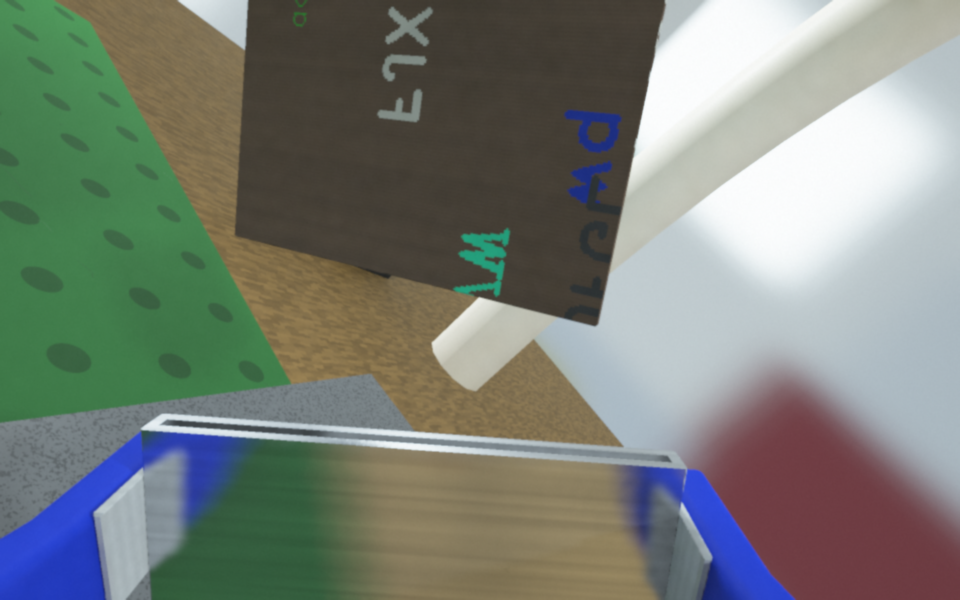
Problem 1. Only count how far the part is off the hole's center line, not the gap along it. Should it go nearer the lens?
Yes
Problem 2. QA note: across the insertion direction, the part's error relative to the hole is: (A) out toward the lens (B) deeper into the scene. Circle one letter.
B
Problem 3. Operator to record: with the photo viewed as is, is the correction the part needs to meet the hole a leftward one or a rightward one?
Rightward
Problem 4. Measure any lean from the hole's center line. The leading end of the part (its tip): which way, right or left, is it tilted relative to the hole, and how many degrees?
Left, 4.4°
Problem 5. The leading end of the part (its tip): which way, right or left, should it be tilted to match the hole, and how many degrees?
Right, 4.4°
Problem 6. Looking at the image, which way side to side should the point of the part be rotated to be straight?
Right
